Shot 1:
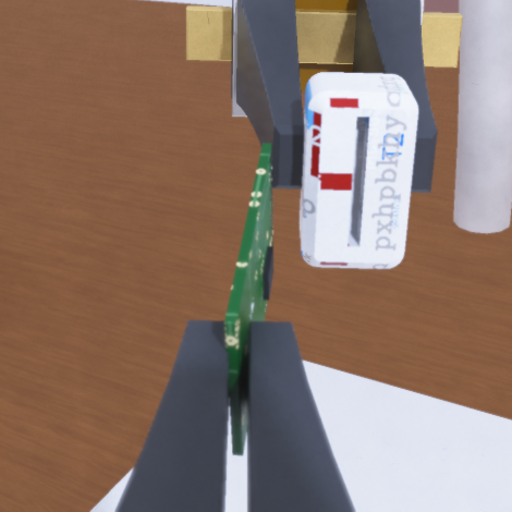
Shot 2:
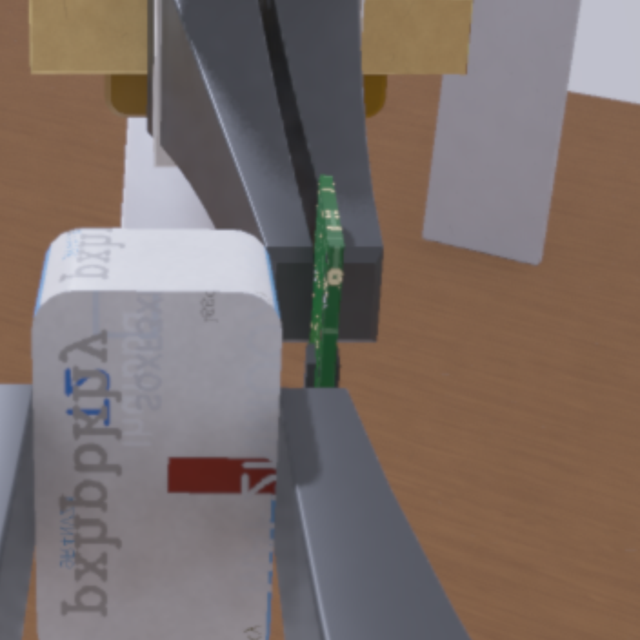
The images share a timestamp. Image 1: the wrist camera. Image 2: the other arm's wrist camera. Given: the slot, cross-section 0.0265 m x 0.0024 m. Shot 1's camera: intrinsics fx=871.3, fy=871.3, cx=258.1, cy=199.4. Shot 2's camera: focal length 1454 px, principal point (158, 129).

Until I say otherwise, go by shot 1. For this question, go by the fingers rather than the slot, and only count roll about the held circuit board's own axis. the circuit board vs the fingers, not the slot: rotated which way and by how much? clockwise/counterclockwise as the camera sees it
counterclockwise, 3°
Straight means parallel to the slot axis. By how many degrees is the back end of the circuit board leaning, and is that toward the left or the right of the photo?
7°, toward the left.
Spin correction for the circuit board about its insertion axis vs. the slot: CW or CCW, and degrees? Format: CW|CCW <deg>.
CW 2
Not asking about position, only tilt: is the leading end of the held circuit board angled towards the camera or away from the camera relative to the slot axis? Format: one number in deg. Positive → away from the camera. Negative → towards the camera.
-10
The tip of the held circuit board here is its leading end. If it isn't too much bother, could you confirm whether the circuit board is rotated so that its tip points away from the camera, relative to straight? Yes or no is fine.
No
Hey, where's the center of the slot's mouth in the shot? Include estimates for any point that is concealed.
(358, 183)
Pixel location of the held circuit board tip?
(268, 203)
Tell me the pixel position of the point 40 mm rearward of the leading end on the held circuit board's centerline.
(240, 356)
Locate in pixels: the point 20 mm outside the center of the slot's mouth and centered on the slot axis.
(369, 227)
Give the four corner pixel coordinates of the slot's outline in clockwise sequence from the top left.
(356, 116), (369, 116), (359, 247), (347, 246)
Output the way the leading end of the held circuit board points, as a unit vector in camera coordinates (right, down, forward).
[0.11, -0.55, 0.83]
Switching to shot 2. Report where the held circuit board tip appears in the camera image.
(327, 371)
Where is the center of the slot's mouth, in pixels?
(158, 388)
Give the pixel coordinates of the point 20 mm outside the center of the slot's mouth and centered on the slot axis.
(158, 300)
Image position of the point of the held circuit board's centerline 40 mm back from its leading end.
(320, 282)
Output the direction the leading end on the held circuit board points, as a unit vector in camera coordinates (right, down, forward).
[-0.09, 0.12, -0.99]
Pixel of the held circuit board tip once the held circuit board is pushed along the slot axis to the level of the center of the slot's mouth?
(335, 405)
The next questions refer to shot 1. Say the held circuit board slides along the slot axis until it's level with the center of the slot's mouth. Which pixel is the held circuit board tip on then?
(268, 189)
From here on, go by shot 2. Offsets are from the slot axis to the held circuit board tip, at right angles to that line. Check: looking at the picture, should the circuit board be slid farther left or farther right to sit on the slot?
Farther left
